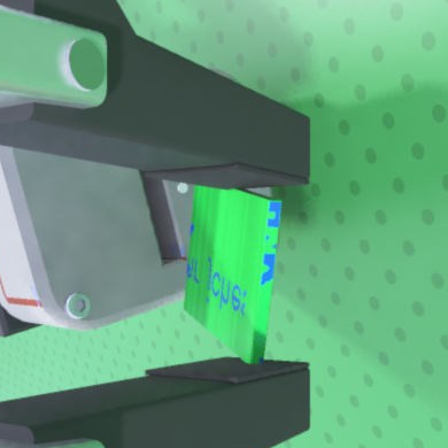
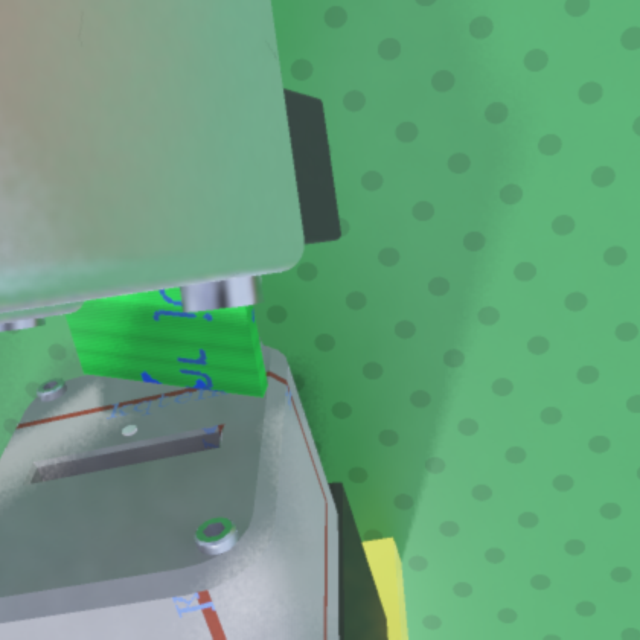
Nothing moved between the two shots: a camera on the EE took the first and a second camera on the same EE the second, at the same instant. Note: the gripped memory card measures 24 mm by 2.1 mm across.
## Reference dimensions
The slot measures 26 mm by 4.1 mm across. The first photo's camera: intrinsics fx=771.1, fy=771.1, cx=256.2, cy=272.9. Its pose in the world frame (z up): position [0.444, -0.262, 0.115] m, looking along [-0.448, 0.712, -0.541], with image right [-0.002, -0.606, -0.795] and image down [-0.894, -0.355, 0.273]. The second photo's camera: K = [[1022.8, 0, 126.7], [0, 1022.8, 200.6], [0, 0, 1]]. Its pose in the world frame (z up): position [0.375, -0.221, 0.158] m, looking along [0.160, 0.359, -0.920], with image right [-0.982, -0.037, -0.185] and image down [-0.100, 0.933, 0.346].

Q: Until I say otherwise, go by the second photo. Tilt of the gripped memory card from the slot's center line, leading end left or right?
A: Left
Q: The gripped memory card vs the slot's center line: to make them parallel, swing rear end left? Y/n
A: Yes
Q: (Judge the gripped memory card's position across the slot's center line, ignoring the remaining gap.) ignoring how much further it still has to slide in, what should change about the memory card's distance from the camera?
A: make it farther
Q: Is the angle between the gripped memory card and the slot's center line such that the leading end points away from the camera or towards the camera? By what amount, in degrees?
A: Away, 16 deg
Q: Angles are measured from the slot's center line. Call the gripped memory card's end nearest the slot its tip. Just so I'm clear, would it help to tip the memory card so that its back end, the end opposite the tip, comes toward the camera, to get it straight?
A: No
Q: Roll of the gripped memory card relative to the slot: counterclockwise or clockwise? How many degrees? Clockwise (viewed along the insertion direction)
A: Clockwise, 16 deg
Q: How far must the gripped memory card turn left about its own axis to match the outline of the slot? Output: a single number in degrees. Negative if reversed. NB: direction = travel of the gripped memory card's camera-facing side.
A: -16
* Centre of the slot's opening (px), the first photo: [157, 194]
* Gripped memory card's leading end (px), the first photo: [194, 243]
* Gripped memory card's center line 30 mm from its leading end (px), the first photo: [260, 282]
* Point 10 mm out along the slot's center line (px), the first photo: [183, 189]
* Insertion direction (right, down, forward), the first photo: [-0.56, 0.00, 0.83]
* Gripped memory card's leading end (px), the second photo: [173, 380]
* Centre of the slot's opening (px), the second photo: [122, 455]
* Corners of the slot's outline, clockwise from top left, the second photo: [35, 463], [220, 427], [216, 445], [27, 482]
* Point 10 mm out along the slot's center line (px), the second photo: [96, 388]
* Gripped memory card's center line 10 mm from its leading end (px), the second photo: [157, 318]
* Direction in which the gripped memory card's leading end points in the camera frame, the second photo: [0.21, 0.82, 0.52]
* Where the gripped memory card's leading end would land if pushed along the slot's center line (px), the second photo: [194, 439]
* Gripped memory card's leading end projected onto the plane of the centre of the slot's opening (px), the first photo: [171, 245]
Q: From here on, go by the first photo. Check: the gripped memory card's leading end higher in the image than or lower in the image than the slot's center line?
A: Lower
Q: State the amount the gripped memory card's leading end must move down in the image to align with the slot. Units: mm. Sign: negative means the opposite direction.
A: -10
